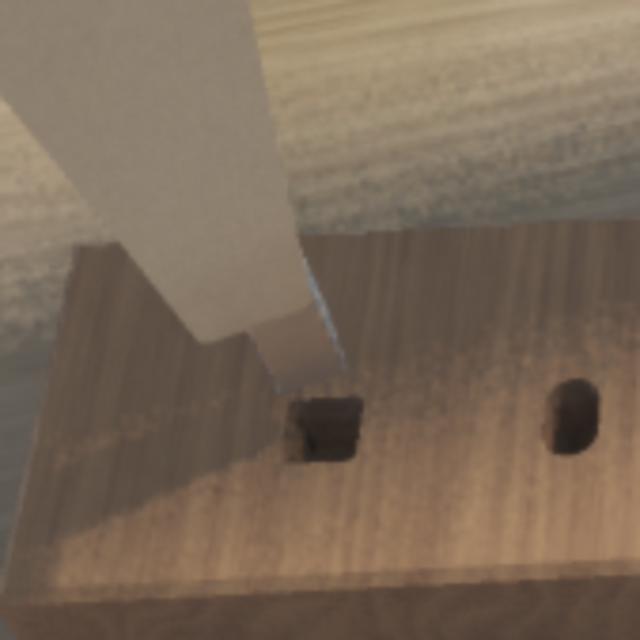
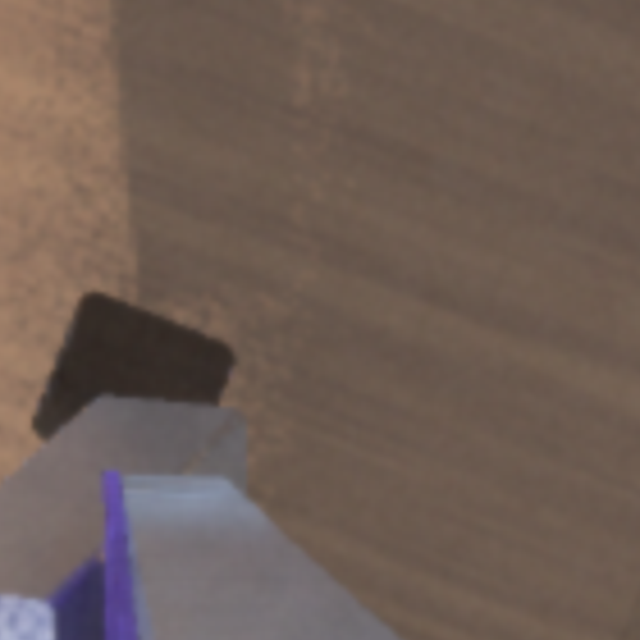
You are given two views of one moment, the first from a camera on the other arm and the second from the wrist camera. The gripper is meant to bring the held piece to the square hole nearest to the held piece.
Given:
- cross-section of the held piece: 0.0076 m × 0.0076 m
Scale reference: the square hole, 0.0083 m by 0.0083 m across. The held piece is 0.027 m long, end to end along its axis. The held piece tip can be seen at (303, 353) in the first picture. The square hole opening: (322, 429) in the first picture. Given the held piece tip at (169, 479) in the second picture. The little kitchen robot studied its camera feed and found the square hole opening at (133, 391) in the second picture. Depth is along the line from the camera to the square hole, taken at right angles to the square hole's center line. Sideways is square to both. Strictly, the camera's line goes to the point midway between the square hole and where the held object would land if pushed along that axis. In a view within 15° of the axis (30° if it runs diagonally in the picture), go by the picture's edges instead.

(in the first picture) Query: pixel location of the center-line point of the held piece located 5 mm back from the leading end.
(294, 334)
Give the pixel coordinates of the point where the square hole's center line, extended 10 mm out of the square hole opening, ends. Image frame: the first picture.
(298, 378)
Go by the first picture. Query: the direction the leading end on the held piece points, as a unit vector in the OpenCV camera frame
[-0.04, 0.47, 0.88]
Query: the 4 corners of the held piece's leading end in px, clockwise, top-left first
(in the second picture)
(92, 394), (246, 408), (247, 564), (94, 547)
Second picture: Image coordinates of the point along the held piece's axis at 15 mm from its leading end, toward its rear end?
(65, 582)
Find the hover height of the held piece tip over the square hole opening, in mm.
9.9
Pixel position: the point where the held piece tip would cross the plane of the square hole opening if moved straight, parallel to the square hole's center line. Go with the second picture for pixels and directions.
(193, 418)
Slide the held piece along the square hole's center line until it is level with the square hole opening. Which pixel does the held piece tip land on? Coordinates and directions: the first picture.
(327, 404)
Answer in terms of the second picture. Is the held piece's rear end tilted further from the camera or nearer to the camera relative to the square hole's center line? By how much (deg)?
4.9° further
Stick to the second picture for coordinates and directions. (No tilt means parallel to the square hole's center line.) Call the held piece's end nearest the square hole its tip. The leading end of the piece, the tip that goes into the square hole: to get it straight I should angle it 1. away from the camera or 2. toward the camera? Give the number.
1
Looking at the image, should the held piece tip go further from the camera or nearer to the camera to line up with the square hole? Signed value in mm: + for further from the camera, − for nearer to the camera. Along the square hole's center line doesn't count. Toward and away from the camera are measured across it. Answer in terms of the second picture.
-0.1
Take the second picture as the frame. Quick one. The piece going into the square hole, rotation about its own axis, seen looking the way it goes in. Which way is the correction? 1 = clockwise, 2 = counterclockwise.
1
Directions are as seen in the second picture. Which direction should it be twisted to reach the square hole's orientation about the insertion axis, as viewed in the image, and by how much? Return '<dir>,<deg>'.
clockwise,21.3
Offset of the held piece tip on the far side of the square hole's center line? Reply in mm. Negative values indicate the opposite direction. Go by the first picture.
2.9
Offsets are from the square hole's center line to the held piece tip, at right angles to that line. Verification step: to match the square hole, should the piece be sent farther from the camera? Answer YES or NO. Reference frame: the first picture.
NO
